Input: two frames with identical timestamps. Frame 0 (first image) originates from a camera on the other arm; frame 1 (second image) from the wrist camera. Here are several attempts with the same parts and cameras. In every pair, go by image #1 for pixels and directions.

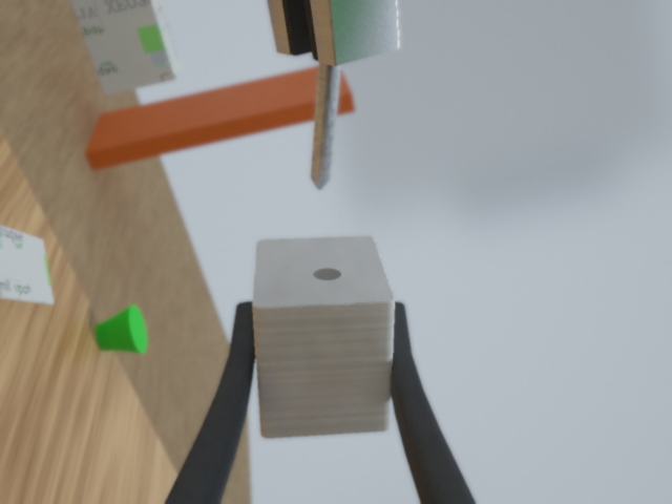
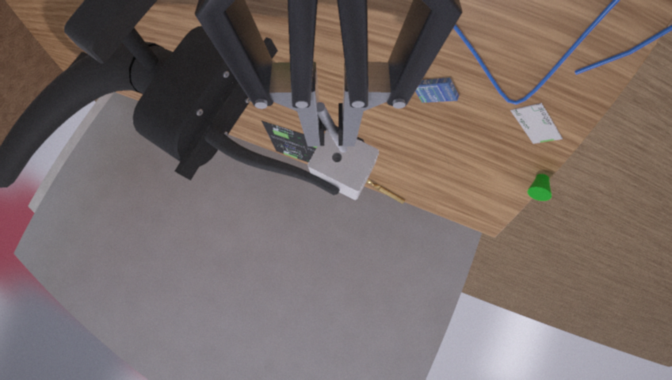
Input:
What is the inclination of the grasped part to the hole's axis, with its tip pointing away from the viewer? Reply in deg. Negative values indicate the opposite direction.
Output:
8
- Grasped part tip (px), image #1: (319, 189)
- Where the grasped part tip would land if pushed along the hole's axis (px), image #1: (320, 266)

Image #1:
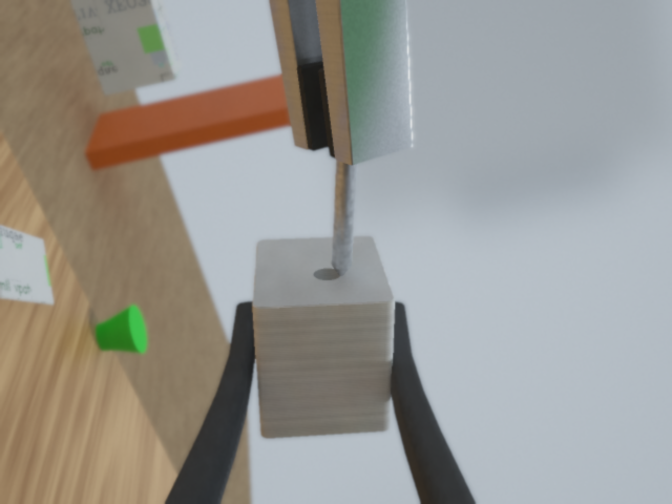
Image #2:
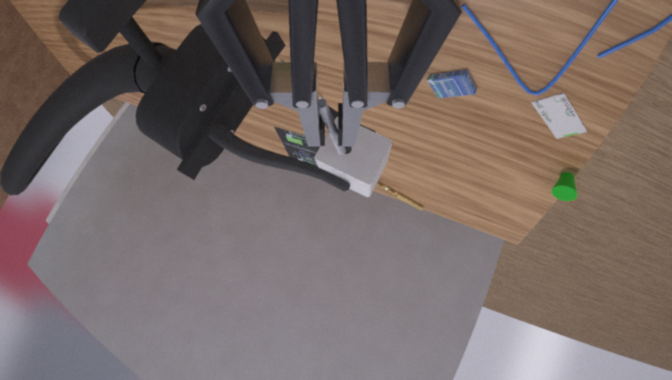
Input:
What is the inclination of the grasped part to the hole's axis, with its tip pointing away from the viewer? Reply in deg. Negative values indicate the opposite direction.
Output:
4
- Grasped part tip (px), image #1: (341, 274)
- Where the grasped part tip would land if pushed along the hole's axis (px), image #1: (341, 275)

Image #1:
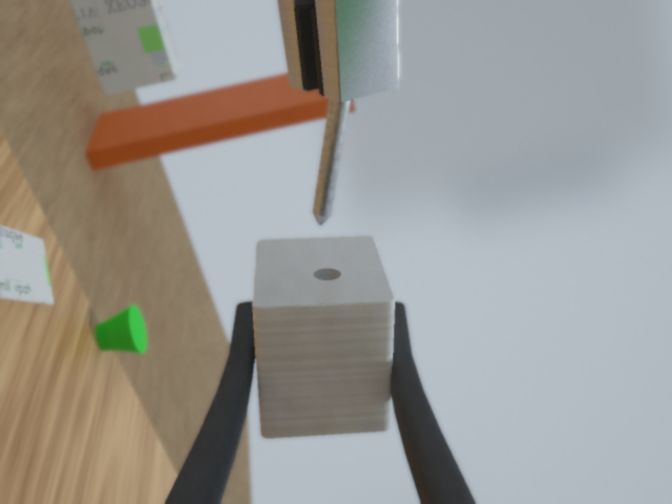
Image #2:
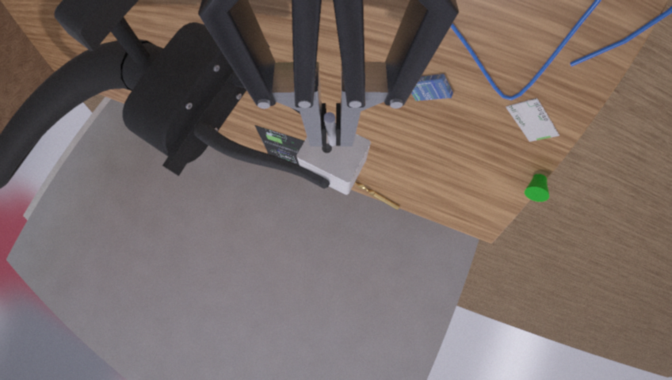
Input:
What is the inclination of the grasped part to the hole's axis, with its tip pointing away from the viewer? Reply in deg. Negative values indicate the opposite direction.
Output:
-5
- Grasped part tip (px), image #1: (320, 224)
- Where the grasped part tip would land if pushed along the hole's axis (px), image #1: (320, 267)

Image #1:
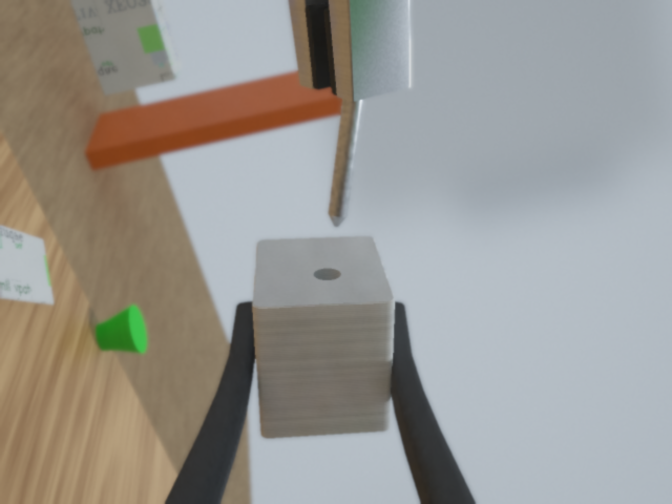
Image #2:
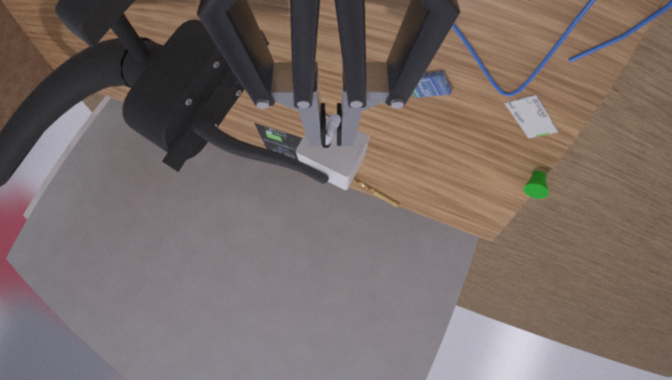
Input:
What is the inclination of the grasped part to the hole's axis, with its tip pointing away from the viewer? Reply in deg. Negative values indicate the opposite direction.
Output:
-10
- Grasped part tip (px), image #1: (336, 226)
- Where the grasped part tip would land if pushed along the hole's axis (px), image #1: (336, 270)
